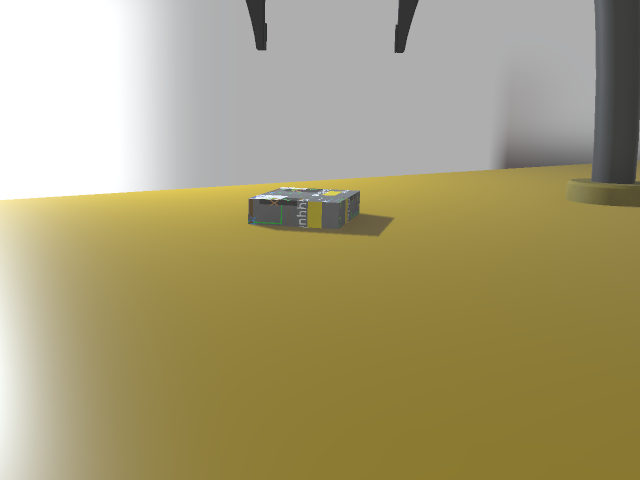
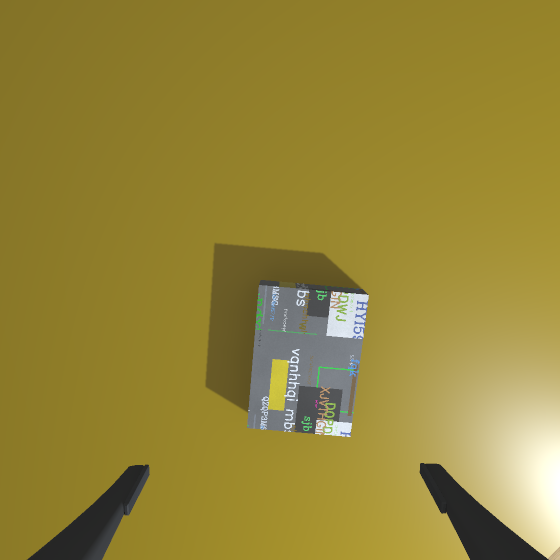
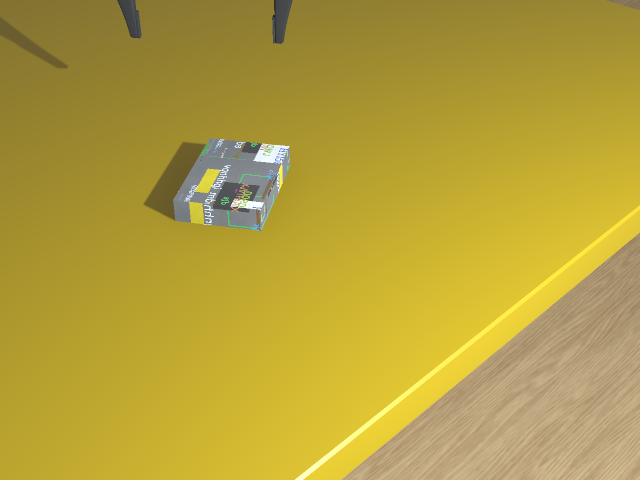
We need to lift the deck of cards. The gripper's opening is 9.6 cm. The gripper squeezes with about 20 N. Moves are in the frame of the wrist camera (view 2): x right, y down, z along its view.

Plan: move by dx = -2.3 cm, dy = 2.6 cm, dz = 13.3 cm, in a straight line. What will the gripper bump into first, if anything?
The deck of cards
